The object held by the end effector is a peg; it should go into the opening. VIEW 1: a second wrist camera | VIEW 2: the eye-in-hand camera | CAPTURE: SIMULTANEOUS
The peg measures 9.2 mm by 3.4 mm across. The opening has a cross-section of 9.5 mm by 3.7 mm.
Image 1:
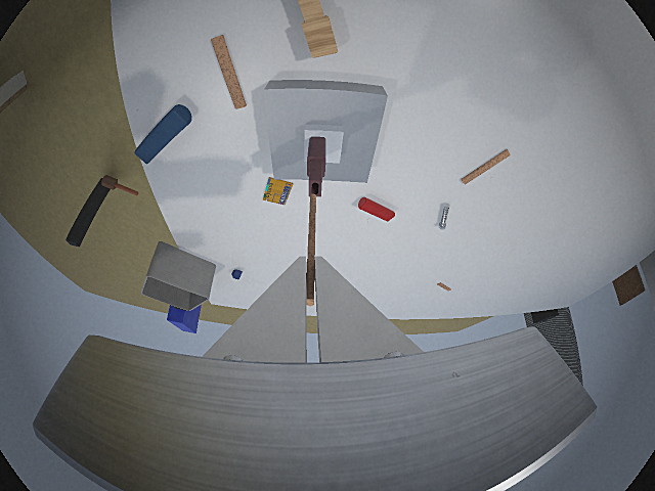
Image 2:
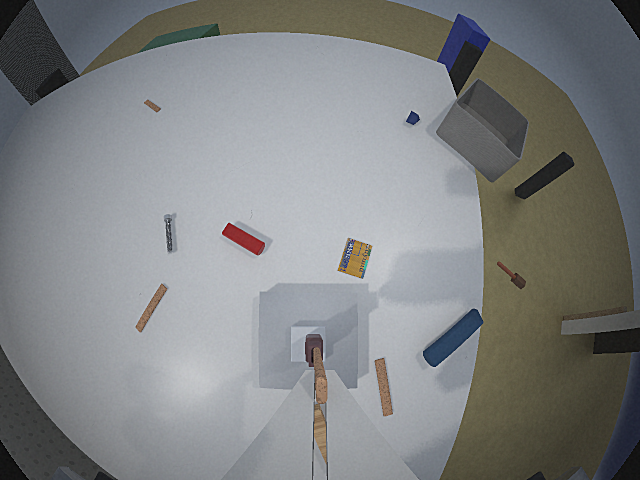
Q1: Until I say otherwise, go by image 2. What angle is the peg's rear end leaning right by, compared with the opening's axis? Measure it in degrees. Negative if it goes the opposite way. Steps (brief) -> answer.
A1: Tip at (316, 355)
50 mm back along its center line: (320, 382)
If it were straight, that would be at (321, 382)
The difference has a component of 1.2 px left
At about 3.06 px/mm, that's 1.2 / 3.06 = 0.4 mm
Its rear end leans asin(0.4 / 50) = 0° that way
Answer: 0
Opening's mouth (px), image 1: (315, 189)
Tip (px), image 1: (313, 199)
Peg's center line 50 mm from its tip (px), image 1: (310, 284)
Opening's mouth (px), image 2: (314, 356)
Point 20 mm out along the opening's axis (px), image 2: (315, 363)
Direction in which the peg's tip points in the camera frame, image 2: [-0.04, 0.29, 0.96]
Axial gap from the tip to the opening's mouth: 6.2 mm
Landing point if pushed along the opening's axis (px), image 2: (316, 353)
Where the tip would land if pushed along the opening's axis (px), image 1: (313, 191)
